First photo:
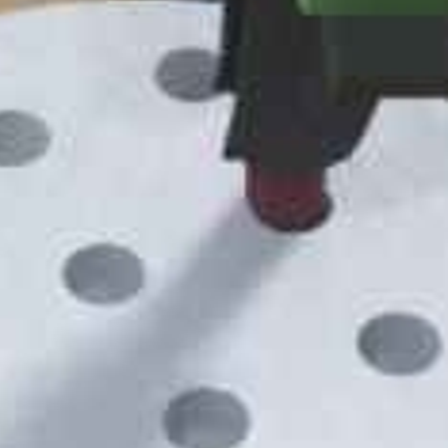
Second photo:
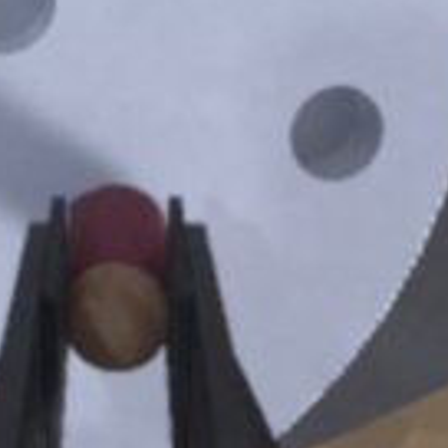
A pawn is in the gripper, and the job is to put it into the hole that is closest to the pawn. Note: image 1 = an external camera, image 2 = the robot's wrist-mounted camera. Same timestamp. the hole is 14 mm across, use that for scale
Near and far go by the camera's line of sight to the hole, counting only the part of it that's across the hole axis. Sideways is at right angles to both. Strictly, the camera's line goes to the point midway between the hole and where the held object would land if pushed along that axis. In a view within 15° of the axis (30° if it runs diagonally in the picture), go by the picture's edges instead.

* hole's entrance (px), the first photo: [292, 204]
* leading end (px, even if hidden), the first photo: [285, 193]
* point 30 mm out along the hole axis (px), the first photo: [300, 76]
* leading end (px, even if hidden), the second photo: [116, 230]
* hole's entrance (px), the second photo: [105, 235]
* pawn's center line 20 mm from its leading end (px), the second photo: [116, 281]
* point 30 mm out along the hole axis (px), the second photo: [144, 326]
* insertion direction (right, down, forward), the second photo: [-0.16, -0.38, 0.91]
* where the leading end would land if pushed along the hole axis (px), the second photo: [115, 227]
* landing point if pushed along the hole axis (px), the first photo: [285, 198]
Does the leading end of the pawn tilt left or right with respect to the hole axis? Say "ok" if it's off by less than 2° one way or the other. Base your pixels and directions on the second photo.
right
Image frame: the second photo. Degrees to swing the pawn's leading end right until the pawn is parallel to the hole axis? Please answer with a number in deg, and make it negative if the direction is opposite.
-7.5
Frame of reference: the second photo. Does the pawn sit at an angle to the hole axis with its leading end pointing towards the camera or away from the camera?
away
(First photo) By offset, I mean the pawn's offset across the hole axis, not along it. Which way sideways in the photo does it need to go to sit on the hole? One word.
right
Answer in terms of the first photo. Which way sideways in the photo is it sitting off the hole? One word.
left
